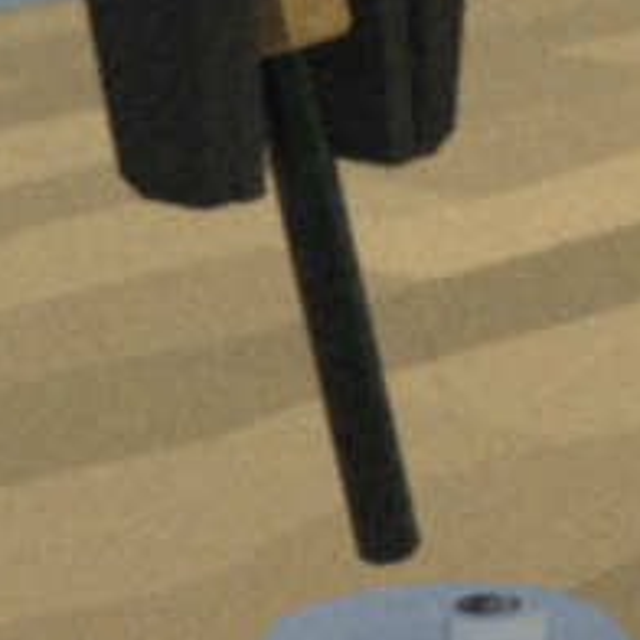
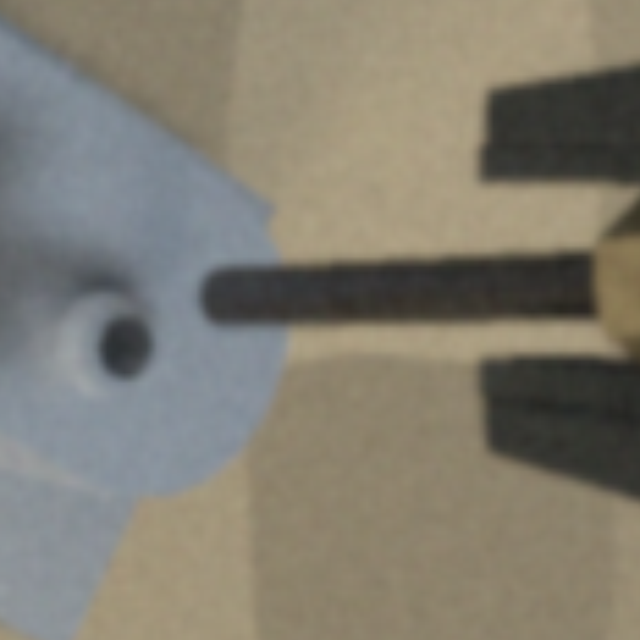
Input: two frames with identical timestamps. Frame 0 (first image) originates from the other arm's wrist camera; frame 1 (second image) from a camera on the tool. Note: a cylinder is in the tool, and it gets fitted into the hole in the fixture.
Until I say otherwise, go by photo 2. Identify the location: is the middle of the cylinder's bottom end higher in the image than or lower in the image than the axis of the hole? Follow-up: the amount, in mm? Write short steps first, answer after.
Tip at (215, 297), hole at (125, 347)
Gap along the axis ≈ 3.0 mm
Pushed straight in, it lands at (191, 295)
Its miss has a component of 58.7 px up in the image
Scale that way ≈ 14.48 px/mm
Offset = 58.7 / 14.48 = 4.1 mm
So: 4.1 mm higher

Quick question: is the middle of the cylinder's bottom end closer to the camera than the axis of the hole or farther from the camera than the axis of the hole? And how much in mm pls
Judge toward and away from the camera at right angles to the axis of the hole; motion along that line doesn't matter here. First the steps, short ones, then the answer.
Photo 2: tip at (215, 297), hole at (125, 347)
Photo 1: tip at (391, 558), hole at (487, 604)
Let g be the gap along the axis, d the offset away from photo 2's camera, and s the offset downward in photo 2
s ≈ -4.1 mm
In photo 2 it looks 5.7 mm out along the axis: 0.54 g + 0.84 d + 0.02 s = 5.7
In photo 1 it looks 3.3 mm out along the axis: 0.95 g + 0.26 d + 0.19 s = 3.3
Solving: g = 2.9 mm, d = 5.0 mm
So: 5.0 mm farther

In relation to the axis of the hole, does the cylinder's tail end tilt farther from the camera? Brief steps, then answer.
If it were straight, the cylinder would be seen about 35° from end-on
It's seen about 44° from end-on
Its tail end leans 44 - 35 = 9° farther from the camera, so its tip points closer to the camera
So: yes
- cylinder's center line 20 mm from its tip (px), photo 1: (325, 266)
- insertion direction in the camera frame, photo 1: [0.08, 0.95, 0.30]
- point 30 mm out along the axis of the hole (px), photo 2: (410, 385)
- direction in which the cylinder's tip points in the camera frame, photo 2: [-0.56, 0.07, 0.83]
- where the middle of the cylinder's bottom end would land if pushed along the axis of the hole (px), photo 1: (394, 600)

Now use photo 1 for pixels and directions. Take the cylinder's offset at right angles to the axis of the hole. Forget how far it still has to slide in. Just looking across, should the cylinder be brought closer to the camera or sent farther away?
closer
